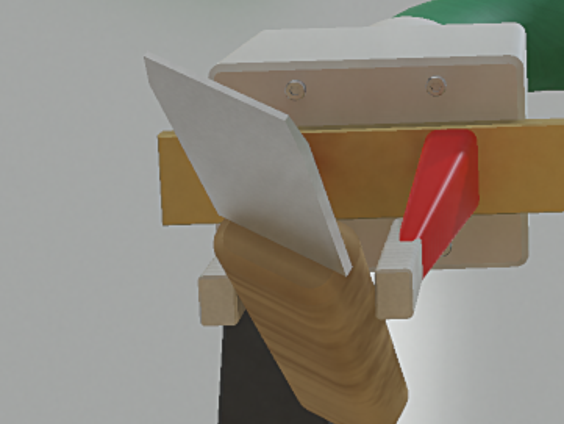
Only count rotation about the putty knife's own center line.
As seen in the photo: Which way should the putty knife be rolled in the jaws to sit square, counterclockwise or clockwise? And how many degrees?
27.8° counterclockwise

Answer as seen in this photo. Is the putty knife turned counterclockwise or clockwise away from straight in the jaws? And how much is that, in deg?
27.8° clockwise

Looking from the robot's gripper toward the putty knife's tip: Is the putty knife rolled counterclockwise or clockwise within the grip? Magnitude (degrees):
27.8° counterclockwise
